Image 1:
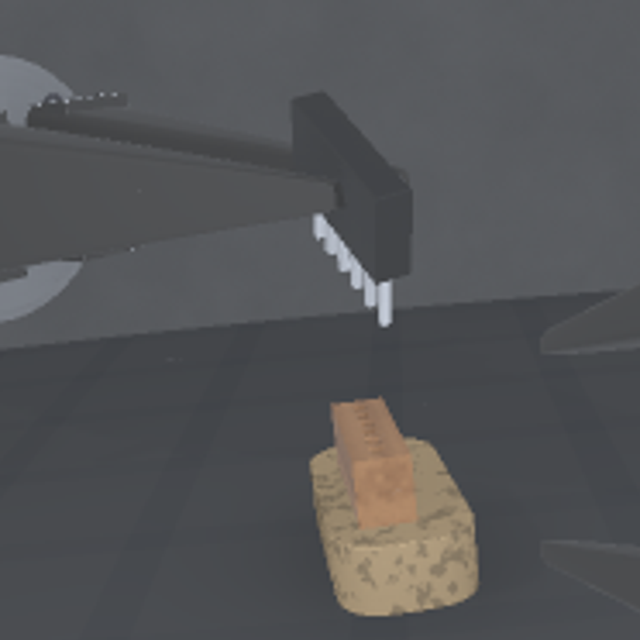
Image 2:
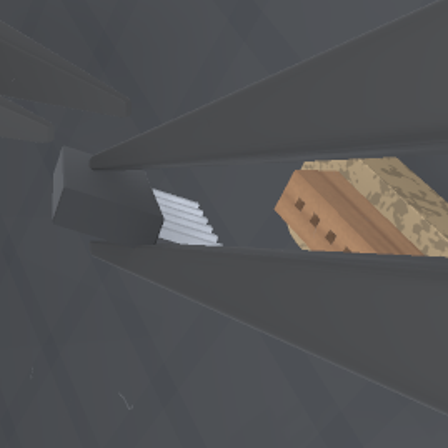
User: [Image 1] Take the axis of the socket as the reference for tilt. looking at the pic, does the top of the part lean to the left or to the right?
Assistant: right
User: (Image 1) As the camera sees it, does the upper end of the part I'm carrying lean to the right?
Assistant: Yes
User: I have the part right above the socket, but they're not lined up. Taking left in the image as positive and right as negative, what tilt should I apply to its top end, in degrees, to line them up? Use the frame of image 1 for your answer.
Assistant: 3°
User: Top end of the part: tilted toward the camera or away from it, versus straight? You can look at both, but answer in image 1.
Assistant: Toward
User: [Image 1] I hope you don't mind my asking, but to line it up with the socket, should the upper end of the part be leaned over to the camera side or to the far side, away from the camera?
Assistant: Far side
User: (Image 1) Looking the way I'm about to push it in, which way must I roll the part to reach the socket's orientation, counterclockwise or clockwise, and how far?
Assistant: Clockwise, 17°.
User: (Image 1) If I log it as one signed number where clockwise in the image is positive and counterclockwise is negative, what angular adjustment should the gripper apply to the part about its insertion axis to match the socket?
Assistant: 17°
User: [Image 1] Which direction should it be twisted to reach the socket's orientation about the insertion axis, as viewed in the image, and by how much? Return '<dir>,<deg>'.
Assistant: clockwise,17
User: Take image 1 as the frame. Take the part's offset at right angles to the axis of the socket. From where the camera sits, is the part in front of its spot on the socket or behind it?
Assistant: in front
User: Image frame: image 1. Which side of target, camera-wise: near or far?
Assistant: Near.
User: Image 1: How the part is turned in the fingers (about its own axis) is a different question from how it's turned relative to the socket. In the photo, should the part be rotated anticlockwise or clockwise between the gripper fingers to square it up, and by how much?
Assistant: It should be rotated 16° anticlockwise between the fingers.
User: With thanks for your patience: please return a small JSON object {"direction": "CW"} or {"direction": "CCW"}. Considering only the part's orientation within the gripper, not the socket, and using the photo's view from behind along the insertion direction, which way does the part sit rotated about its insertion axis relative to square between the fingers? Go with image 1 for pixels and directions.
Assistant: {"direction": "CW"}
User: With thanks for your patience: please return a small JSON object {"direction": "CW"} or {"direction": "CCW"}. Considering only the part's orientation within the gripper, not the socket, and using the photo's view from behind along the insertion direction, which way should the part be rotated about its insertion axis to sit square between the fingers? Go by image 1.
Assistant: {"direction": "CCW"}
